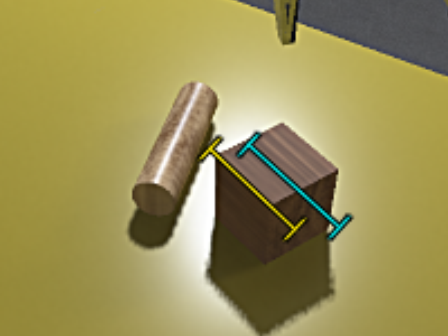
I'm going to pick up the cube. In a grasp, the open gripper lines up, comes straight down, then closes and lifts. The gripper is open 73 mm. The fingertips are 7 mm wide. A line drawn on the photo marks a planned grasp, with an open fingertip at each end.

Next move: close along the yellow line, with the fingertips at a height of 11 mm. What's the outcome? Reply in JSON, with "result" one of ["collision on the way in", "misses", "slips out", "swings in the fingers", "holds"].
{"result": "collision on the way in"}
